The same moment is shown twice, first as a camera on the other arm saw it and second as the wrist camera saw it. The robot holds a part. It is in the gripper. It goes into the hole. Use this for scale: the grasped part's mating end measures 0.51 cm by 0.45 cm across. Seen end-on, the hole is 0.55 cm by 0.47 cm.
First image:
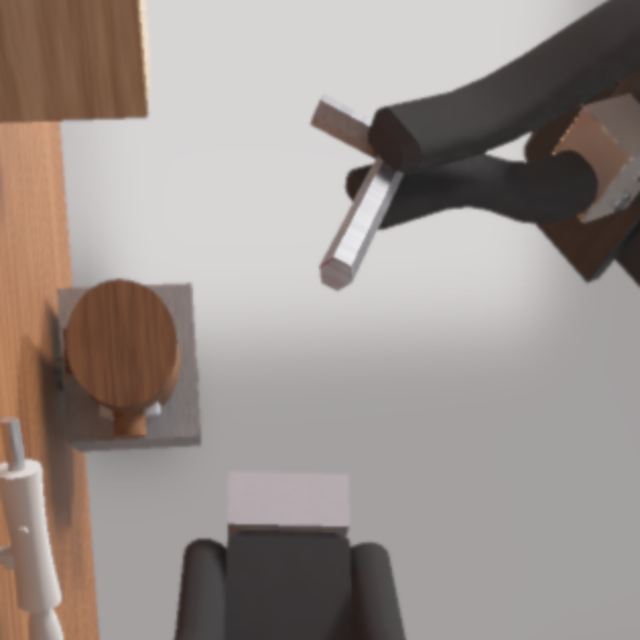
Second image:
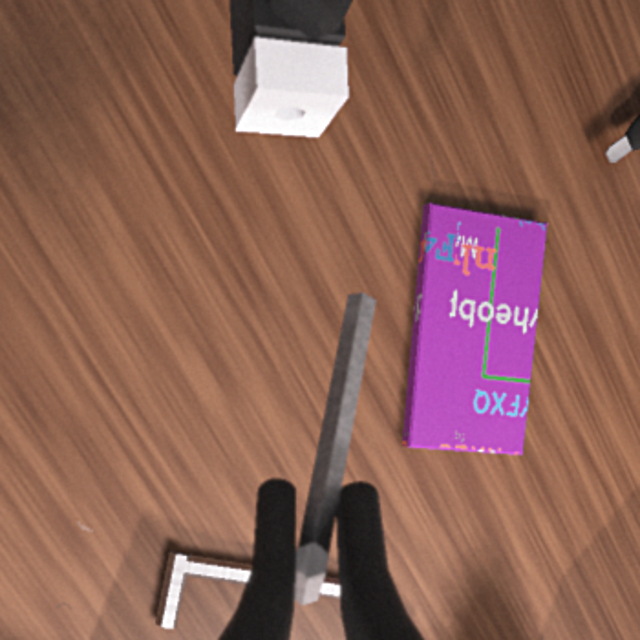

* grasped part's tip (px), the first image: (335, 275)
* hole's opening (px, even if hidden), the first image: (285, 499)
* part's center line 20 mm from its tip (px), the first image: (366, 212)
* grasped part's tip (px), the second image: (361, 300)
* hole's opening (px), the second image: (290, 114)
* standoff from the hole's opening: 30.2 mm
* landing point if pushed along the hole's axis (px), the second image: (352, 100)
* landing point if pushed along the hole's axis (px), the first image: (339, 469)
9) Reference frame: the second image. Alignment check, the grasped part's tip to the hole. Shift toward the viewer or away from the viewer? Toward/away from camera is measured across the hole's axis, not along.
away
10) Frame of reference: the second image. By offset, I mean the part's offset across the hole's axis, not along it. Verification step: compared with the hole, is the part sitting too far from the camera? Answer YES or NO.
NO
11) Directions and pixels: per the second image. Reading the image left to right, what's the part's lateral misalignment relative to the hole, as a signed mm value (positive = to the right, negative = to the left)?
+9.8 mm
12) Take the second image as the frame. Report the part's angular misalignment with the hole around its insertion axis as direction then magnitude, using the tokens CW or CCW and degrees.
CCW 16
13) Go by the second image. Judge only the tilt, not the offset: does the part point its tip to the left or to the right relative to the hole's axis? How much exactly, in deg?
right, 12 degrees
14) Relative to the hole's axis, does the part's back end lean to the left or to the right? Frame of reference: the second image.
left
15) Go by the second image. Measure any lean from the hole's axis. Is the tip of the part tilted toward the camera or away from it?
away
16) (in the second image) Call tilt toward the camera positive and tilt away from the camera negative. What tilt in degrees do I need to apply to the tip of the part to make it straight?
+23°
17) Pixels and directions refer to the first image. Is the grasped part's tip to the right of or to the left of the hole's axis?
right
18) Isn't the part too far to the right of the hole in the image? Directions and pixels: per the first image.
Yes
